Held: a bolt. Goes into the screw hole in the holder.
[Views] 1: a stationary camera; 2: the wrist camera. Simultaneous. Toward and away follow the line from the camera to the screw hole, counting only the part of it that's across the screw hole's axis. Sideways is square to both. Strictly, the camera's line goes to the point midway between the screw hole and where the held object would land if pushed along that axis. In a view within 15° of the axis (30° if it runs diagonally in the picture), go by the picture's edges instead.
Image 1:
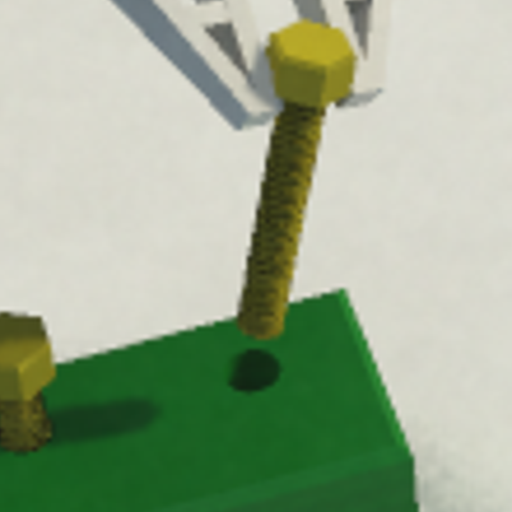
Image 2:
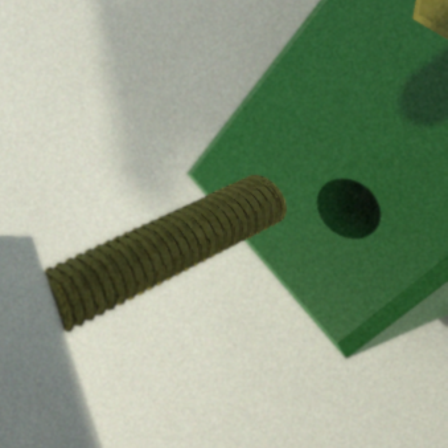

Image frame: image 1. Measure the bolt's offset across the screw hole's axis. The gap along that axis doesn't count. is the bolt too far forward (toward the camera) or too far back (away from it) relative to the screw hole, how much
too far forward, 3.3 mm
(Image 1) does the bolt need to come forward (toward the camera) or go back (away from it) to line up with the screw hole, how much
back, 3.3 mm
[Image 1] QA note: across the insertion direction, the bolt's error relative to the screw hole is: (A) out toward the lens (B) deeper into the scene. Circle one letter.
A
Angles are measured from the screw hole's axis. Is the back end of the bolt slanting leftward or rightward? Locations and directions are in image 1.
It slants rightward.
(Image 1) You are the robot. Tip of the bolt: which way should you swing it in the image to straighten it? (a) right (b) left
a
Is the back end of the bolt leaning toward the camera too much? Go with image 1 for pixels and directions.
No
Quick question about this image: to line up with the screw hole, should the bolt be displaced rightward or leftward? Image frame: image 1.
It should be displaced leftward.
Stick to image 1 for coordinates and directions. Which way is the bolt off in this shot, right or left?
It's off to the right.
